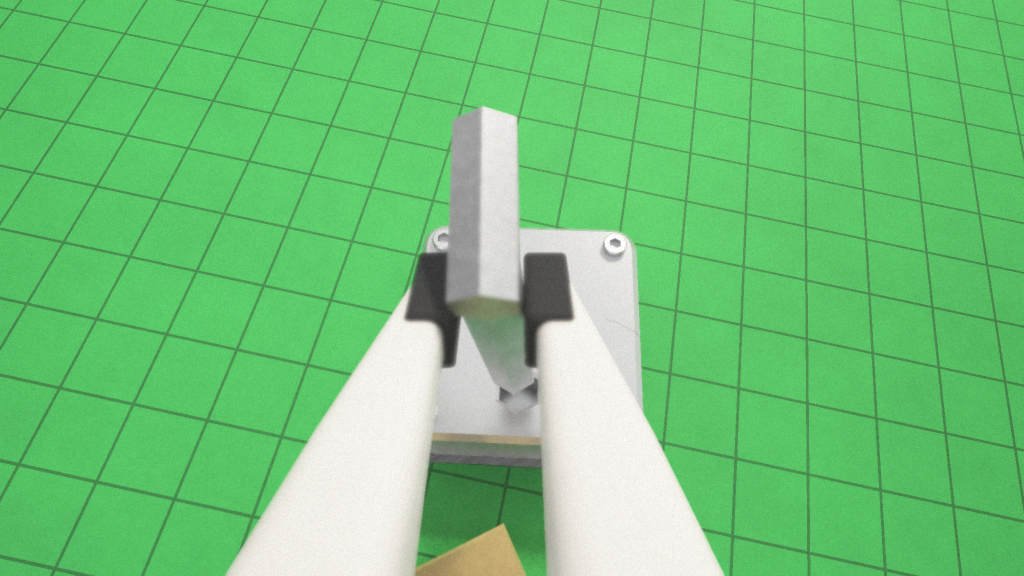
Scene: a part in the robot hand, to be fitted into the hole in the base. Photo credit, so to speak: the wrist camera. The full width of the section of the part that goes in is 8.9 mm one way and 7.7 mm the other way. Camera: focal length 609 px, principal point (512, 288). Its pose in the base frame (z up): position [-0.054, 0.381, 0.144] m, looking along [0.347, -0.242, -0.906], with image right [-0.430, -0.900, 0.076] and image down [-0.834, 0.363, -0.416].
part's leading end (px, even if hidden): (513, 372)
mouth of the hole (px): (518, 388)
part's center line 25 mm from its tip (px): (504, 337)
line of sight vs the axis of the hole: 16°
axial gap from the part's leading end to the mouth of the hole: 14.5 mm
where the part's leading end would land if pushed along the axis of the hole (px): (515, 392)
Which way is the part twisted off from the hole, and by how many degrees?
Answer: Counterclockwise, 3°
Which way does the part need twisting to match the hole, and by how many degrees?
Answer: Clockwise, 3°
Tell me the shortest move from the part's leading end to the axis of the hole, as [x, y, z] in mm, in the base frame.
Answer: [0.4, -0.9, 0.1]
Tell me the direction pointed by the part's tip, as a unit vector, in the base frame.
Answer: [0.01, -0.16, -0.99]
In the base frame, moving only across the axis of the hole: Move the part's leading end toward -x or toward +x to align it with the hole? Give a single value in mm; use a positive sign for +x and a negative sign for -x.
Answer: 0.4
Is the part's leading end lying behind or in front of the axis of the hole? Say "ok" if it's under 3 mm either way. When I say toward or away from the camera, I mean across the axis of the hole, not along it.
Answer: ok
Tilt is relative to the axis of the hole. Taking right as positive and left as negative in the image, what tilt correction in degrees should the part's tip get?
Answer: -2°
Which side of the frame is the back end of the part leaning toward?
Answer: Left
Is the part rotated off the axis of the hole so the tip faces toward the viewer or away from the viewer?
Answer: away
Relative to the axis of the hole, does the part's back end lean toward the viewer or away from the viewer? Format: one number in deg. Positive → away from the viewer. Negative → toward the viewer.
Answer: -5
